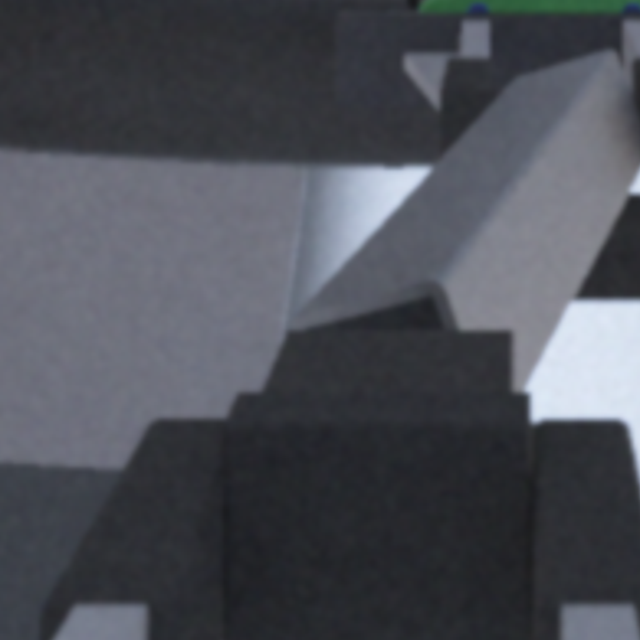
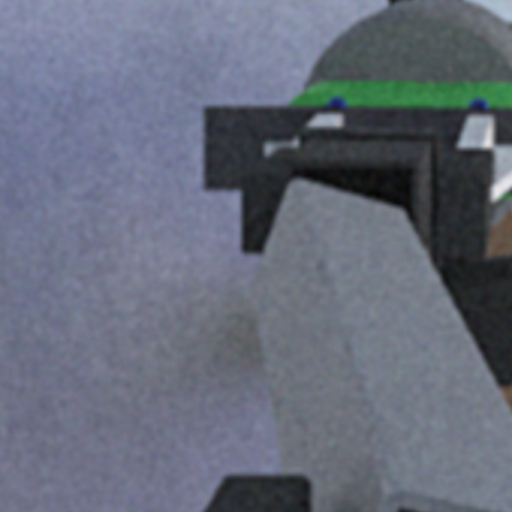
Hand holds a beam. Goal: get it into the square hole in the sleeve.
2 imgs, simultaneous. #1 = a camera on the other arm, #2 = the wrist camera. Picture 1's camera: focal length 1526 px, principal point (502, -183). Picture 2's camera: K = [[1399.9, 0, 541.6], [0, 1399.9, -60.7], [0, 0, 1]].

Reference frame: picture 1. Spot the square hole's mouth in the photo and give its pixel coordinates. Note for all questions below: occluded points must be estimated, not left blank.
(400, 439)

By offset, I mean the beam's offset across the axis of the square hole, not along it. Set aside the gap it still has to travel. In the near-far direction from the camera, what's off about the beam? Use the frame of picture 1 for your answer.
It's too near the camera.

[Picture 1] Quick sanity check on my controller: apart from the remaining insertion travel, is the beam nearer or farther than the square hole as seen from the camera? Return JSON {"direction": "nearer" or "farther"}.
{"direction": "nearer"}

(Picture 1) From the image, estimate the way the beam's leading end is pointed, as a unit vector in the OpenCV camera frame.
[-0.26, 0.11, -0.96]

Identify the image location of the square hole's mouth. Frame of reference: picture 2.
(352, 227)

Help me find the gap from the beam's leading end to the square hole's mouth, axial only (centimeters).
1.39 cm

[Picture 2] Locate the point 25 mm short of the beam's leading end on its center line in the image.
(348, 309)

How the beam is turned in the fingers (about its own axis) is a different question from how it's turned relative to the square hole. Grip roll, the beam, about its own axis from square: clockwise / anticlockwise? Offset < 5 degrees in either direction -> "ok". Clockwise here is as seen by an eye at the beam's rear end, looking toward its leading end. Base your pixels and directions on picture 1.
Clockwise

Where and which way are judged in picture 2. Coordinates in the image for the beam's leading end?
(329, 251)

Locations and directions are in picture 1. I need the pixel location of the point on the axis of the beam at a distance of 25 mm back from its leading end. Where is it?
(456, 290)

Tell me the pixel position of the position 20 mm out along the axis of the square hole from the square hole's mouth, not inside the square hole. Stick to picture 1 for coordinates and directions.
(411, 370)

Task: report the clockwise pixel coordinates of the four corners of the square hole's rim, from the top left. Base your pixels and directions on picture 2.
(292, 166), (412, 167), (412, 288), (291, 287)

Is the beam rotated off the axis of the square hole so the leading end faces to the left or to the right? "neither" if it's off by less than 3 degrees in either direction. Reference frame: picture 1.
Left

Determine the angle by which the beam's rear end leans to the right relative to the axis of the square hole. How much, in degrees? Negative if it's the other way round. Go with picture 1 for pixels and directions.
14

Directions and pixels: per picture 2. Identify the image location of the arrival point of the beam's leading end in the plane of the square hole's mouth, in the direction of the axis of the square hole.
(341, 233)

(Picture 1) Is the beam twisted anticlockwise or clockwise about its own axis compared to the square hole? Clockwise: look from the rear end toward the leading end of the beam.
Clockwise

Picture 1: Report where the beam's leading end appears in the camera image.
(392, 380)

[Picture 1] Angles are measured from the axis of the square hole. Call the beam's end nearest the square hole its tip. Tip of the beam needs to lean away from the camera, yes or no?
No

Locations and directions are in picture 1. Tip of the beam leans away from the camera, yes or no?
Yes

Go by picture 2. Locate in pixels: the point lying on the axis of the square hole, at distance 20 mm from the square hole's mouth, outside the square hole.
(334, 254)

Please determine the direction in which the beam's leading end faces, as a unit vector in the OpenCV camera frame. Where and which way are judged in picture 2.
[-0.26, -0.12, 0.96]

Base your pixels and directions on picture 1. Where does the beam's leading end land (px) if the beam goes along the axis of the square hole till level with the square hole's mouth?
(382, 430)
